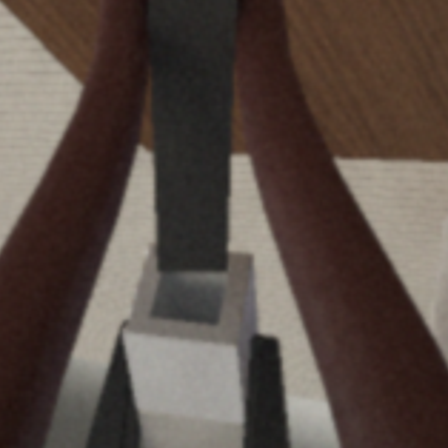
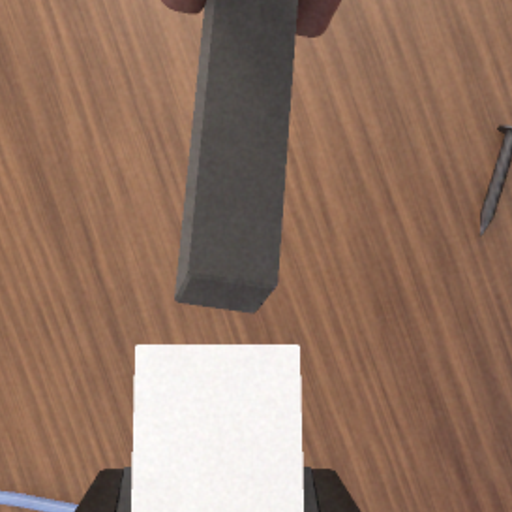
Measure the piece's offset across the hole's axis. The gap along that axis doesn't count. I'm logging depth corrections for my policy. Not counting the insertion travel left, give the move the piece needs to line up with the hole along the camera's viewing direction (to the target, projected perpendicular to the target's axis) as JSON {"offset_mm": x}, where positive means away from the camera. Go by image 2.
{"offset_mm": -2}

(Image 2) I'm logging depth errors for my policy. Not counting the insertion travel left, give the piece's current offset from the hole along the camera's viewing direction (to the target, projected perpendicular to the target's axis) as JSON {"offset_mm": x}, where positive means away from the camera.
{"offset_mm": 2}

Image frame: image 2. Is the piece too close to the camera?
No.

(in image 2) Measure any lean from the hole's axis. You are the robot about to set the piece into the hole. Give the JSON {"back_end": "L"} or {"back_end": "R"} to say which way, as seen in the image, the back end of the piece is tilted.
{"back_end": "R"}

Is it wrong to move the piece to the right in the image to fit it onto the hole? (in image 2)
Yes

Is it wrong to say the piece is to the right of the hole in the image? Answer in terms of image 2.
No
